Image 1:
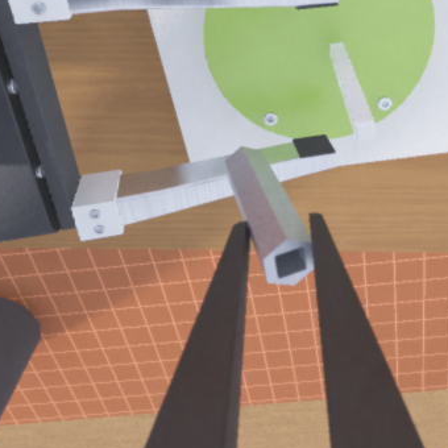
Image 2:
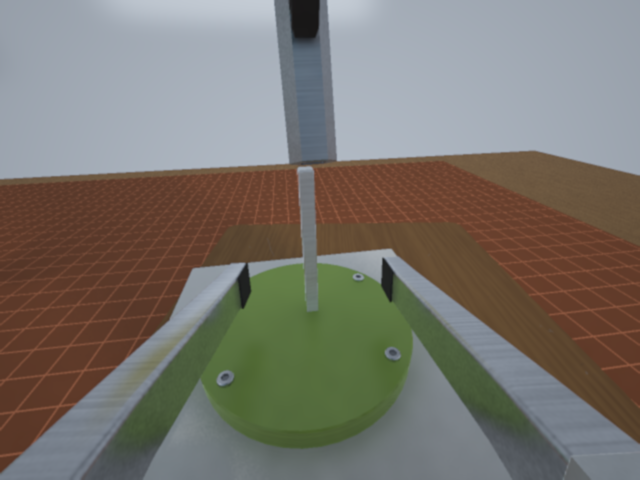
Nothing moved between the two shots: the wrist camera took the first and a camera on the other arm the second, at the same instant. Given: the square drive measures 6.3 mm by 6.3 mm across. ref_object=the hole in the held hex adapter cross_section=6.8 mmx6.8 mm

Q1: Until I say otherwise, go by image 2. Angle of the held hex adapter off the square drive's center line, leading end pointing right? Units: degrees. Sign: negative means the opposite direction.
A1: 2

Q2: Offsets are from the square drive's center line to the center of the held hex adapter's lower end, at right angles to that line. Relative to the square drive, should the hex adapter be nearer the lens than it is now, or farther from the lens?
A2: Farther

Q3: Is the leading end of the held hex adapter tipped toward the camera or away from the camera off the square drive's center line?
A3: toward
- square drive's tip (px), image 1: [365, 132]
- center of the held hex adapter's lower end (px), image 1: [244, 164]
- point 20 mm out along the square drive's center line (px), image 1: [378, 169]
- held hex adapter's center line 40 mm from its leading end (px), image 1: [287, 256]
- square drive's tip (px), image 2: [305, 168]
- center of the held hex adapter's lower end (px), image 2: [313, 163]
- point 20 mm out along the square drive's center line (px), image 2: [302, 115]
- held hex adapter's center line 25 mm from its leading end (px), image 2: [305, 62]
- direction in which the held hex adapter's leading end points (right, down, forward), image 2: [0.08, 0.98, 0.20]
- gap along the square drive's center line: 10.8 mm
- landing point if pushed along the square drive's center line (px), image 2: [314, 200]
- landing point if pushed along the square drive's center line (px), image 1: [246, 145]

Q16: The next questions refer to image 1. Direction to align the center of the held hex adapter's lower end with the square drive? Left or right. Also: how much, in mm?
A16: right, 37.8 mm

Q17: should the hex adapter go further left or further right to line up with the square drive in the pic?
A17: further right
